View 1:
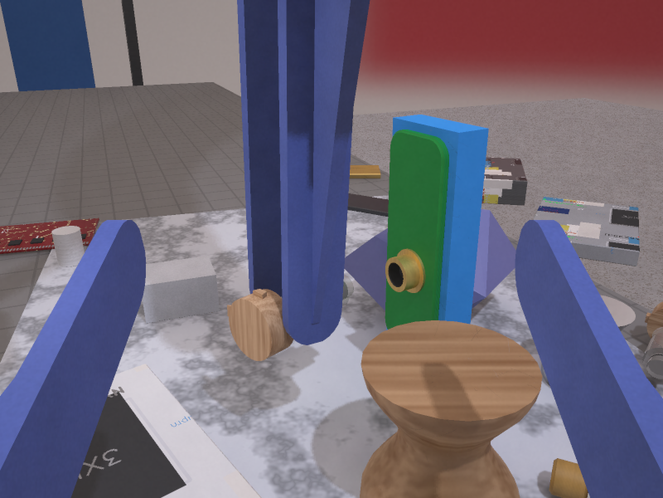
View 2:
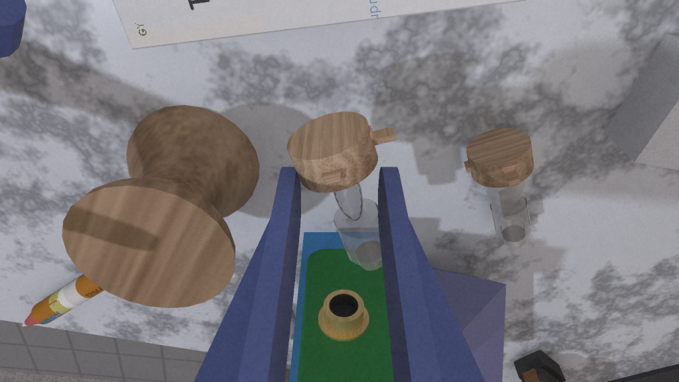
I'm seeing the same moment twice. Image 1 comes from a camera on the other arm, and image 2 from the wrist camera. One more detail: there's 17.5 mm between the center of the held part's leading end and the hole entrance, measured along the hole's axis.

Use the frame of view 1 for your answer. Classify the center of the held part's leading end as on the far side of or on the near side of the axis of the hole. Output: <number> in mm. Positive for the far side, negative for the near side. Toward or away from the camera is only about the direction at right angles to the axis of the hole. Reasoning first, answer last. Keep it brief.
View 1: tip at (345, 285), hole at (395, 274)
View 2: tip at (372, 260), hole at (343, 305)
Let g be the gap along the axis, d the offset away from view 1's camera, and s the offset downward in view 1
s ≈ -1.1 mm
In view 1 it looks 20.3 mm out along the axis: 0.83 g + 0.56 d = 20.3
In view 2 it looks 9.5 mm across the axis (right is positive): 0.86 d - 0.51 s = 9.5
Solving: g = 17.4 mm, d = 10.4 mm
Answer: +10.4
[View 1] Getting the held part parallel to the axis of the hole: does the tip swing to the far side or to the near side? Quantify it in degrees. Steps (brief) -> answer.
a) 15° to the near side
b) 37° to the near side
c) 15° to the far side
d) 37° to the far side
If it were straight, the held part would be seen about 61° from end-on
It's seen about 46° from end-on
Its back end leans 61 - 46 = 15° to the near side, so its tip points to the far side
Answer: a
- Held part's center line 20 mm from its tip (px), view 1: (310, 302)
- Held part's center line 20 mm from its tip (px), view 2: (356, 216)
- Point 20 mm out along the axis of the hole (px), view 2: (344, 264)
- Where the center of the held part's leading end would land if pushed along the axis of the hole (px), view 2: (370, 295)
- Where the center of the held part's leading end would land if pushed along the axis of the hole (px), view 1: (381, 275)
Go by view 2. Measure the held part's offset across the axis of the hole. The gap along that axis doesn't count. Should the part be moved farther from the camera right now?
No
